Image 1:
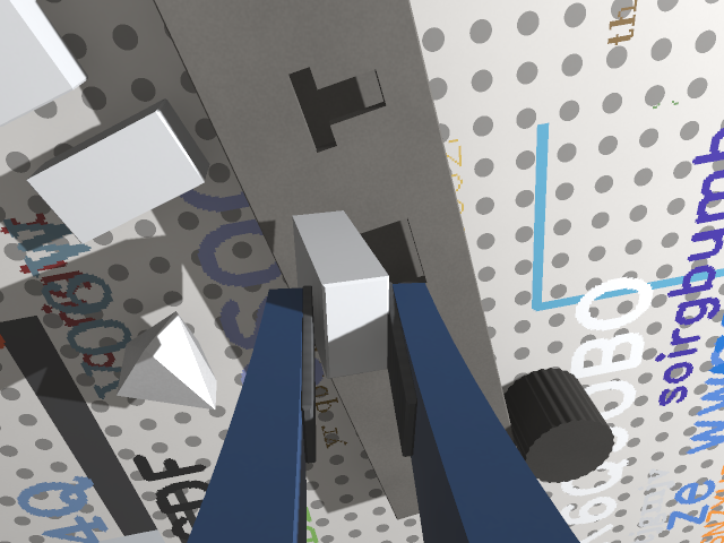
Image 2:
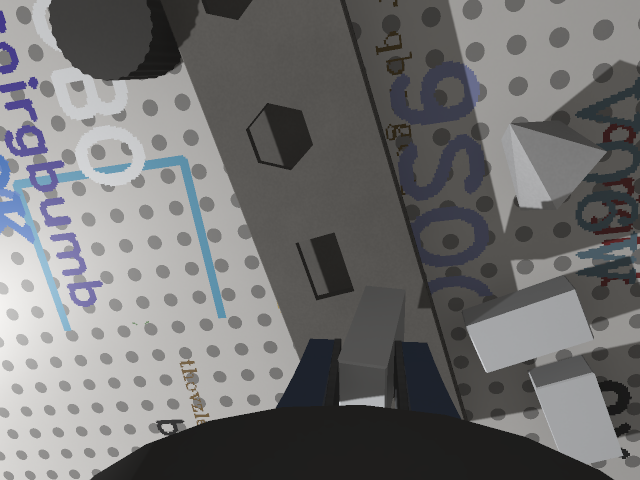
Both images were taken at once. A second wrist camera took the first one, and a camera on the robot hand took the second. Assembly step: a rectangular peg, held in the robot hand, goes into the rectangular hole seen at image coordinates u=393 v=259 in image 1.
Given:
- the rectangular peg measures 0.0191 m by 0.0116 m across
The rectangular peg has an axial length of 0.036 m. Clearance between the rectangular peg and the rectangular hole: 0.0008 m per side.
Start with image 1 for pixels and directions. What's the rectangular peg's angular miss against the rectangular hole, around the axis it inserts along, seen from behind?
17.4 degrees clockwise

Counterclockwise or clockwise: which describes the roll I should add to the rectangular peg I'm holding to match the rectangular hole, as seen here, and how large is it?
Counterclockwise, 17.4°.

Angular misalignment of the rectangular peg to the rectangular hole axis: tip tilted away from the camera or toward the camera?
away

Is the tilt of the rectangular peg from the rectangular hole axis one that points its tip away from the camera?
yes

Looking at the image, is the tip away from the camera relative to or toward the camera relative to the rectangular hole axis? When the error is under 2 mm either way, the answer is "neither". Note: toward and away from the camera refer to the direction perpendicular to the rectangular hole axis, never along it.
toward

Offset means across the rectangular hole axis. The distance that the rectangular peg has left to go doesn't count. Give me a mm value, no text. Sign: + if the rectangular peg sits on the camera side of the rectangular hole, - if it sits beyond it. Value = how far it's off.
14

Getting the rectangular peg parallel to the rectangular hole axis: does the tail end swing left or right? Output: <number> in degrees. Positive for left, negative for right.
8.6

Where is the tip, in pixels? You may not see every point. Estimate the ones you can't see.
(320, 251)

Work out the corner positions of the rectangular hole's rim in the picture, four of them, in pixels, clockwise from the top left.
(358, 234), (407, 217), (427, 282), (380, 297)

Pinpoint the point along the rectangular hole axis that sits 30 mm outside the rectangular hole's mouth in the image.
(417, 328)

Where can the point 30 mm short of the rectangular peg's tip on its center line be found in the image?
(350, 314)

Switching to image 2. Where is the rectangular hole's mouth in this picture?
(325, 267)

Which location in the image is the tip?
(385, 314)

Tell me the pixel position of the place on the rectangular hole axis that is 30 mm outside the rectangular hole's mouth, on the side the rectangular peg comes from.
(310, 310)

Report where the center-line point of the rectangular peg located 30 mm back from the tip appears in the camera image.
(366, 380)

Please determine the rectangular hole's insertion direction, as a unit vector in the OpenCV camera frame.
[0.14, -0.32, 0.94]

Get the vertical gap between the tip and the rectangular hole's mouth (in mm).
11 mm

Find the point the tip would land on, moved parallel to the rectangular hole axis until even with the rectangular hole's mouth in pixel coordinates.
(386, 298)

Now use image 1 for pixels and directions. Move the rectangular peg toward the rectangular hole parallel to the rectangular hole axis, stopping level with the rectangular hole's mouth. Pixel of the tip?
(317, 229)
